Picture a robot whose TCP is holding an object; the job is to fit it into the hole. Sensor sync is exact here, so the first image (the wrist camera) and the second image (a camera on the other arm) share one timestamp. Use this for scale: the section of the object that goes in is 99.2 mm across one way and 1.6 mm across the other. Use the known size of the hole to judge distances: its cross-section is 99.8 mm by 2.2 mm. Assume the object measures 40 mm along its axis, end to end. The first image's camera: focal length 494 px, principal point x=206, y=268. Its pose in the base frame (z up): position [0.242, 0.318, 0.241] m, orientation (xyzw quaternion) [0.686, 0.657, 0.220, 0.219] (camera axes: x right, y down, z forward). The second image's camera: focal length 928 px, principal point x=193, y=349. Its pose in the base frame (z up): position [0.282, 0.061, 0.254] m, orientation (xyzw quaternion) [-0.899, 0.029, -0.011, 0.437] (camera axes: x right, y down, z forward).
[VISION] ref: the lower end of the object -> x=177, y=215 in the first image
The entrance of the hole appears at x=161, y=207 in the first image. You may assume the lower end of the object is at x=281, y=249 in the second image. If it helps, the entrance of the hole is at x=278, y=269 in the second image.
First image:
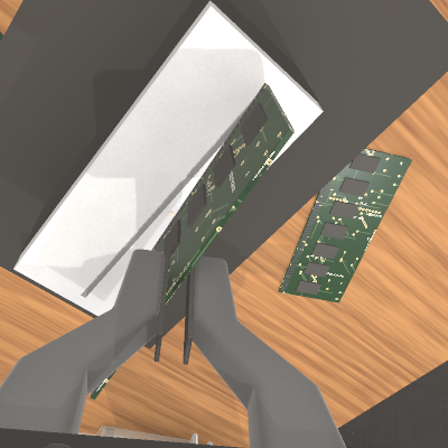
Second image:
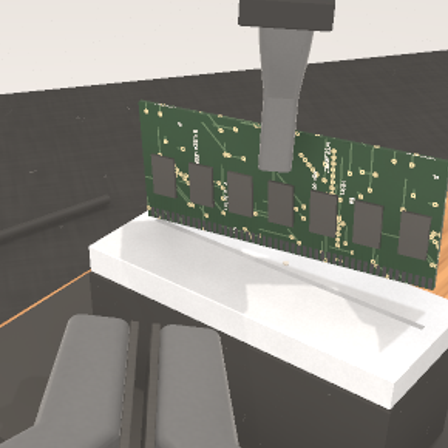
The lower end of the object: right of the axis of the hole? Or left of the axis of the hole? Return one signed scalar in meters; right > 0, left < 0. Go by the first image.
0.0053
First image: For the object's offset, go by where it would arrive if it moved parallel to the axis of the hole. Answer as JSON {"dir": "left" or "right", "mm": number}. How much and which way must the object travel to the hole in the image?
{"dir": "left", "mm": 5.3}
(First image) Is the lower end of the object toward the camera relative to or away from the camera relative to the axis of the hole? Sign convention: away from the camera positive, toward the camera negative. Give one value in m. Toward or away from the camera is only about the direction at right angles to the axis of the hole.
0.0004
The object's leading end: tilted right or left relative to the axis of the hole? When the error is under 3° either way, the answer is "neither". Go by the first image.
neither
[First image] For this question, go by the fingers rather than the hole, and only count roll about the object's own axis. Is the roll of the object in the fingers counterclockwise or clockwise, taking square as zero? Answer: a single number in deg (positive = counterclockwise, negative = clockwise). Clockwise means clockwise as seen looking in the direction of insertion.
-25
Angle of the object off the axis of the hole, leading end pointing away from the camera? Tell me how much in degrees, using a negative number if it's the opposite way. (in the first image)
3
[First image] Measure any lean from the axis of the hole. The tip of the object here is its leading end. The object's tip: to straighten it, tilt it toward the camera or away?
Toward, by 3°.
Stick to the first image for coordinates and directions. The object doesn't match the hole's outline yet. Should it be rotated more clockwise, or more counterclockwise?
It should be rotated more clockwise.
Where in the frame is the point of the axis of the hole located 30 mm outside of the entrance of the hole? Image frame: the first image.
x=155, y=258
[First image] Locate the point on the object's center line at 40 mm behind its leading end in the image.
x=175, y=286
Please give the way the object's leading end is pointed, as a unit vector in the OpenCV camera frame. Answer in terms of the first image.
[-0.03, -0.56, 0.83]
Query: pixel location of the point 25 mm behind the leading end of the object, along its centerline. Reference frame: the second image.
x=281, y=177
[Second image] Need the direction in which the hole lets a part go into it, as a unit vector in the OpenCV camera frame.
[0.01, 0.79, 0.62]
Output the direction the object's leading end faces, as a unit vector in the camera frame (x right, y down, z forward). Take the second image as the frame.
[0.05, 0.80, 0.60]
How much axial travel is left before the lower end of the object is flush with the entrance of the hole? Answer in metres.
0.0038 m
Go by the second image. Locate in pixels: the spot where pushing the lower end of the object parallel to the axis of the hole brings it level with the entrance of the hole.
x=280, y=260
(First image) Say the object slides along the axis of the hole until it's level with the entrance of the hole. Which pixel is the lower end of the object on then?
x=177, y=210
